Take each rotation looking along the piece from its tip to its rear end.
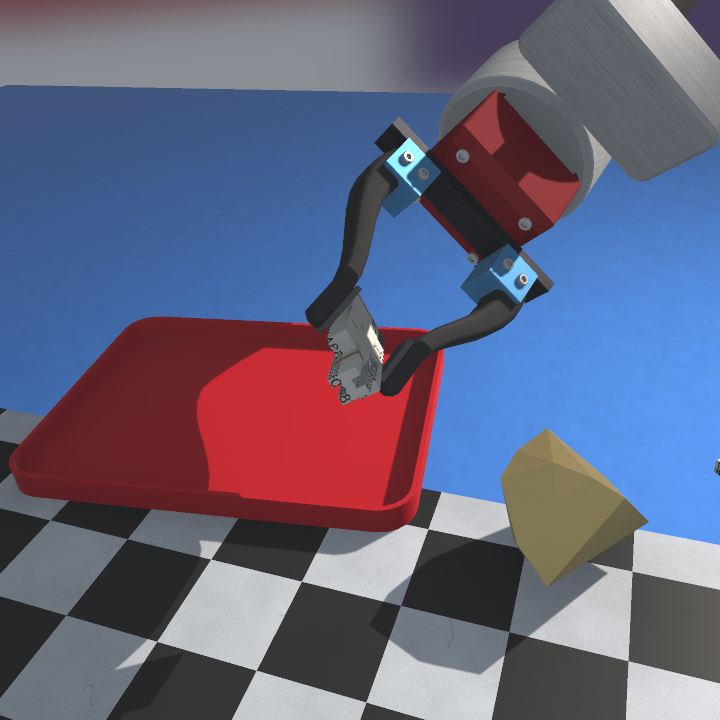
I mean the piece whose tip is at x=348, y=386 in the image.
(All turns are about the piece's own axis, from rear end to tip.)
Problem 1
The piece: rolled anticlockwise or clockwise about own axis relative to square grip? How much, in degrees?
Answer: 17 degrees clockwise
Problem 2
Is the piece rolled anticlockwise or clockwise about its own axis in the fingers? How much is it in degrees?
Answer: 17 degrees clockwise
